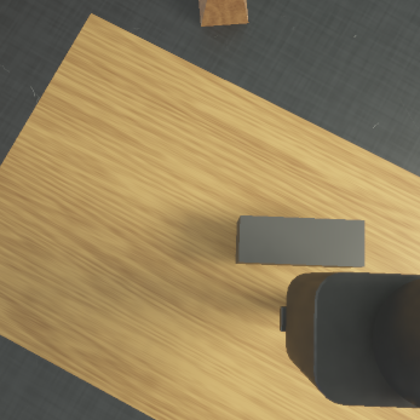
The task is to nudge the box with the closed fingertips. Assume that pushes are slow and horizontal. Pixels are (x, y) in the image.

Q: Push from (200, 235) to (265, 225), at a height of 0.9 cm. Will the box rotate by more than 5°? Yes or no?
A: Yes

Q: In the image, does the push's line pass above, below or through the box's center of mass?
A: Above it

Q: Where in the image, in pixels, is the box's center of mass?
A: (296, 243)
